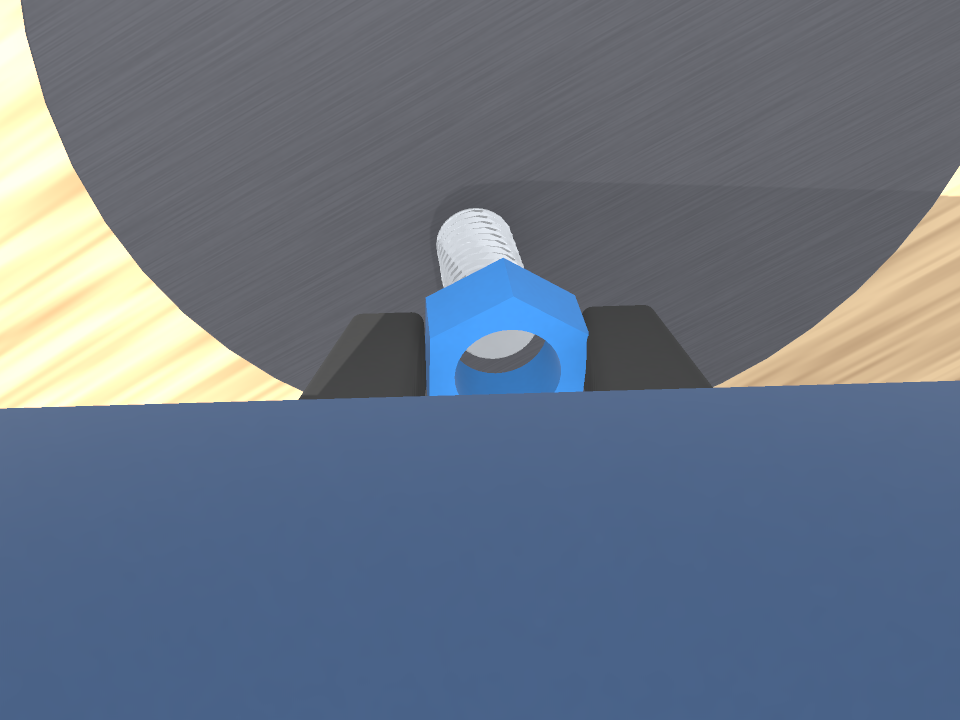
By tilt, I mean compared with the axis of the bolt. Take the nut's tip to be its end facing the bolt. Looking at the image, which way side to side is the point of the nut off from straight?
Right

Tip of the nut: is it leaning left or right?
Right.
